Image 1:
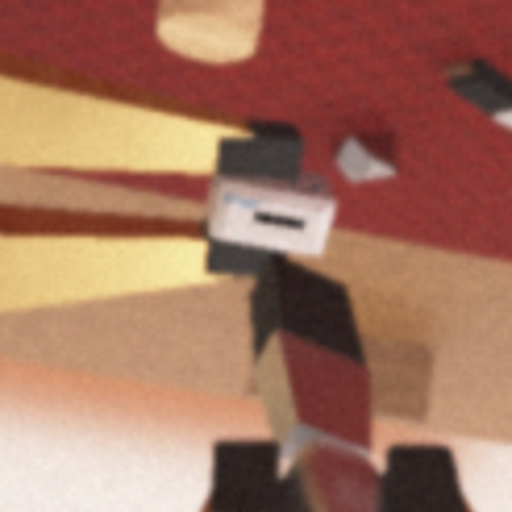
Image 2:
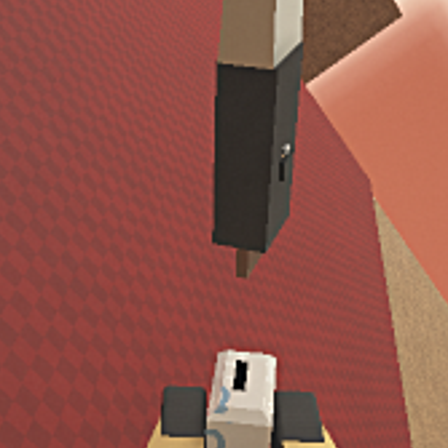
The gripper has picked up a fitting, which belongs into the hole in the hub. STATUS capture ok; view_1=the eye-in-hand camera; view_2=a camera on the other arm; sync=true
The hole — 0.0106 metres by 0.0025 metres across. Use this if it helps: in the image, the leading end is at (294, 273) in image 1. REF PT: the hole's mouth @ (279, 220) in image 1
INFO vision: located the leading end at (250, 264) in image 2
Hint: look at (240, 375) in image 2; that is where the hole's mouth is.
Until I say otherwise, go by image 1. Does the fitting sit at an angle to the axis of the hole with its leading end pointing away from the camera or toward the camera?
Away
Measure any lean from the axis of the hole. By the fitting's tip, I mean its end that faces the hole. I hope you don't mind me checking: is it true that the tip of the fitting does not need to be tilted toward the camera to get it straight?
No
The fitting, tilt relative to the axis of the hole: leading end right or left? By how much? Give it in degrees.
Right, 2°
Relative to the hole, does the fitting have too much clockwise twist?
Yes.
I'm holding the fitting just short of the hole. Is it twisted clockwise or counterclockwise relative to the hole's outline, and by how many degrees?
Clockwise, 14 degrees.
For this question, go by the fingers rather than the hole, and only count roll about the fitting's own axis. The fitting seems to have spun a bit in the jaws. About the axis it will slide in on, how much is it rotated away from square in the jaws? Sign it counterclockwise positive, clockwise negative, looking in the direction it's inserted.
-25°
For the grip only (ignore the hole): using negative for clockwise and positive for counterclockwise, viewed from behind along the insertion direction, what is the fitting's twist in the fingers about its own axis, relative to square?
-25°
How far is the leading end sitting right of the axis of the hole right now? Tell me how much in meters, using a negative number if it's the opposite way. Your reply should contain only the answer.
0.0000
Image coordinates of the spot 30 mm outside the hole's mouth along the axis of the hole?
(298, 288)
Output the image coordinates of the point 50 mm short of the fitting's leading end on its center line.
(318, 411)
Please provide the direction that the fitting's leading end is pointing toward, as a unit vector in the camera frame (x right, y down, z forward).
[-0.04, -0.48, 0.87]
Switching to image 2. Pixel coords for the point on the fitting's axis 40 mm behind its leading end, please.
(262, 30)
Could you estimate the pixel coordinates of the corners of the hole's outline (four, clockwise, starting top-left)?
(236, 360), (248, 361), (245, 391), (232, 390)
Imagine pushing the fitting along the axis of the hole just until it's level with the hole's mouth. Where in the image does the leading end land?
(240, 375)
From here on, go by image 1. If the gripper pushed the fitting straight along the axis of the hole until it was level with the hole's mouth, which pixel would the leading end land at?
(279, 220)
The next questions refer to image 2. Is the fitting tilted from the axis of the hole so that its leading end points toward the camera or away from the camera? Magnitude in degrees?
Away, 4°
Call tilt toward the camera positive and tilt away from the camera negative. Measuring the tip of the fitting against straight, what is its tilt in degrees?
-4°
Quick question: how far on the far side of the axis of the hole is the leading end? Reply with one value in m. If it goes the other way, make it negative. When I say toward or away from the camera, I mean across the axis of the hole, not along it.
0.0000
